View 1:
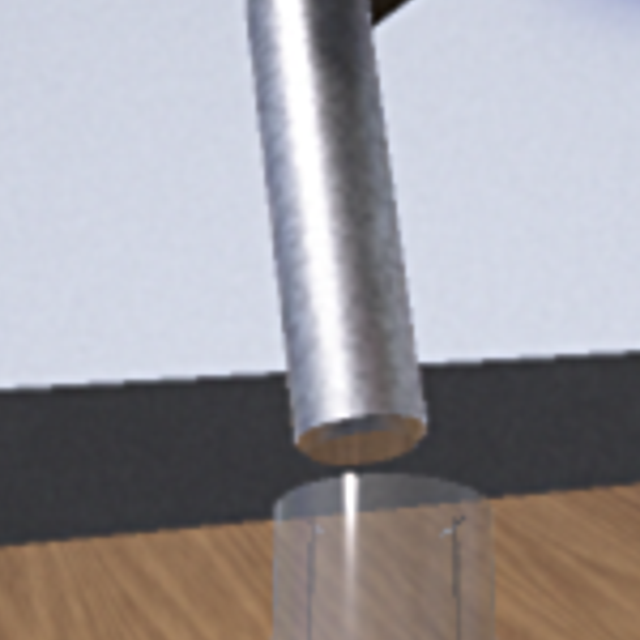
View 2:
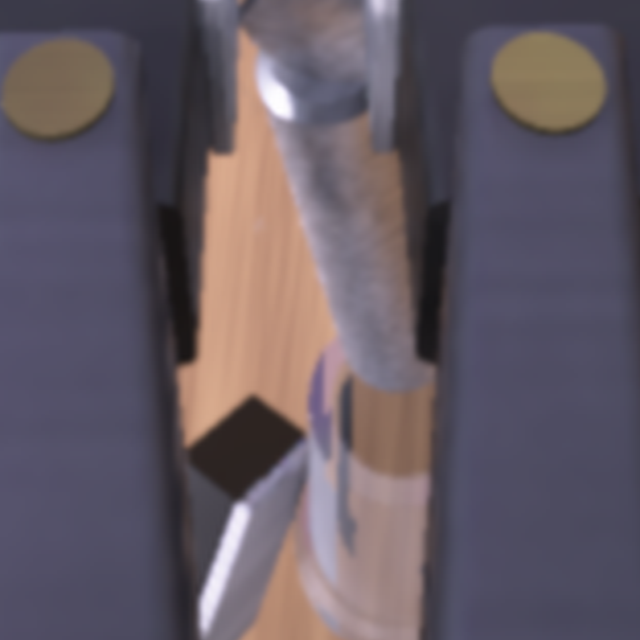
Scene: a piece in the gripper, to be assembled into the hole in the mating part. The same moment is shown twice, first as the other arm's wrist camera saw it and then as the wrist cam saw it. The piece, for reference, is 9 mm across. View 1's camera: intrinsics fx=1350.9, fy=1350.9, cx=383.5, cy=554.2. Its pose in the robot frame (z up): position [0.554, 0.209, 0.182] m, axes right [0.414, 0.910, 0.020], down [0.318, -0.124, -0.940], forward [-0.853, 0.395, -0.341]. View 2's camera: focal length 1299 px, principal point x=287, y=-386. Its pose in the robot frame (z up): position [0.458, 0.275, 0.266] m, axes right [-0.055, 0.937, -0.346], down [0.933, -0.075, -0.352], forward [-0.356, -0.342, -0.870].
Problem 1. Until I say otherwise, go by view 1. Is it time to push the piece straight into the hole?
No. Tilt the piece's back end 7 degrees right and 6 degrees farther from the camera, pivoting on its leading end. Move the piece 1 mm right and 2 mm closer to the camera. Then guide it straight in.
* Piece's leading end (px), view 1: x=363, y=448
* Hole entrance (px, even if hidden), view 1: x=383, y=513
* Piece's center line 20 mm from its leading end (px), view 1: x=328, y=179
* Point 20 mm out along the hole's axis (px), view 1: x=383, y=243
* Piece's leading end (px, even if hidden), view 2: x=399, y=334
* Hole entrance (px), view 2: x=399, y=403
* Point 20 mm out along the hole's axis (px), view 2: x=409, y=263
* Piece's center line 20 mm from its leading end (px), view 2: x=362, y=190
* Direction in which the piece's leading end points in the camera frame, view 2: [0.18, 0.80, 0.57]
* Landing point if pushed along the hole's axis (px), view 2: x=397, y=369
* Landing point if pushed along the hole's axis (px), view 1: x=362, y=524
